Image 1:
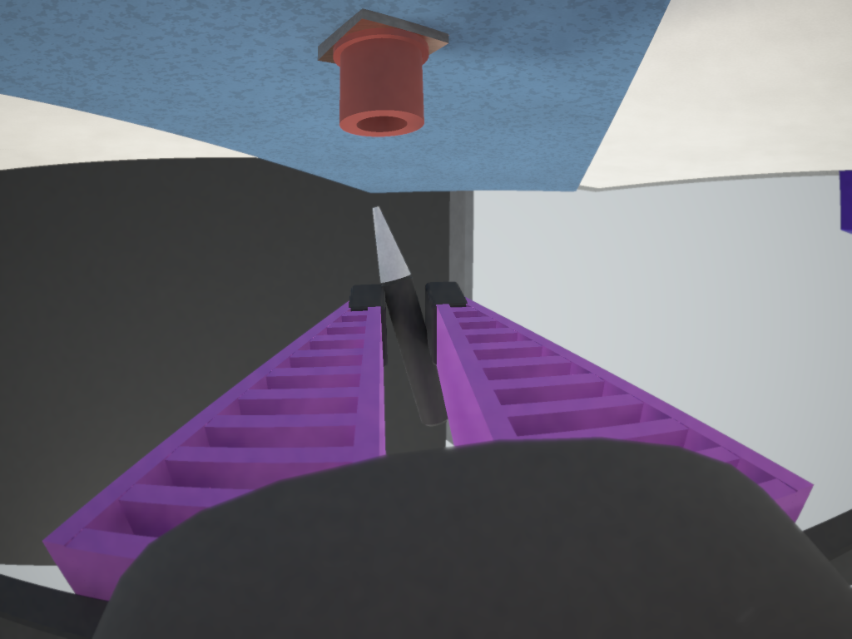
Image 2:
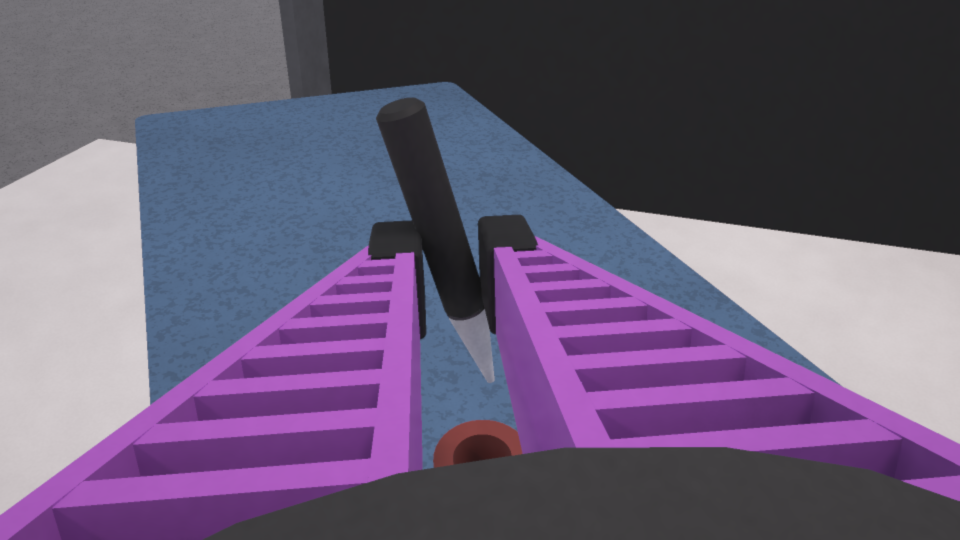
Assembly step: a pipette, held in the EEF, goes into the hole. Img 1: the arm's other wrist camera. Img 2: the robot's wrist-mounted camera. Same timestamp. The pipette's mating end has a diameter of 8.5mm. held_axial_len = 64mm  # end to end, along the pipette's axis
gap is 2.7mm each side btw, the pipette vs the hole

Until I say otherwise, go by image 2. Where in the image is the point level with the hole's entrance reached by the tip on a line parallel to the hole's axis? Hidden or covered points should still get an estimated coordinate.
(490, 448)
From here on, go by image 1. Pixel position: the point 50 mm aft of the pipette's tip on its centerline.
(424, 378)
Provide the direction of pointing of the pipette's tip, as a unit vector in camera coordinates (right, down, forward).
[-0.26, -0.95, -0.19]
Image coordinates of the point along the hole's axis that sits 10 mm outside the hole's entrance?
(382, 159)
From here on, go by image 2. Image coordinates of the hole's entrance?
(482, 457)
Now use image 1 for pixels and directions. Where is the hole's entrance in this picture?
(381, 124)
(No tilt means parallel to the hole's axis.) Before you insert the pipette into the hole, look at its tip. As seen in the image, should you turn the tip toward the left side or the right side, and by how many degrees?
The right side, 14 degrees
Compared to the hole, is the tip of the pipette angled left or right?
Left.
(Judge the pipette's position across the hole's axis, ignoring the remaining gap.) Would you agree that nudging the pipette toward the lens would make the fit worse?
No
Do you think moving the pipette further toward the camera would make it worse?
No
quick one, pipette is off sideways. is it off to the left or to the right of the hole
to the left
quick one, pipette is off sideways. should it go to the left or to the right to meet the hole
to the right
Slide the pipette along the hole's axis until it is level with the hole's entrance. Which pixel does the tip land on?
(374, 127)
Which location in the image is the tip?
(375, 207)
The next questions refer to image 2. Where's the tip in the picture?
(490, 380)
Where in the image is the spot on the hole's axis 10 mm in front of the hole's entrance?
(482, 429)
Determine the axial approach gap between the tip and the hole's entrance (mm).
23 mm
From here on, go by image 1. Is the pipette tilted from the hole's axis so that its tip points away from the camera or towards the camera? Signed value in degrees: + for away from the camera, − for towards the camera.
-5
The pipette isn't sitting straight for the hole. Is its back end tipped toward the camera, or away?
Away
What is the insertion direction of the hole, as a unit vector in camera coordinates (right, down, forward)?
[-0.03, -1.00, -0.08]
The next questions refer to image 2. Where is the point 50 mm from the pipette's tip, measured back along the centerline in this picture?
(422, 176)
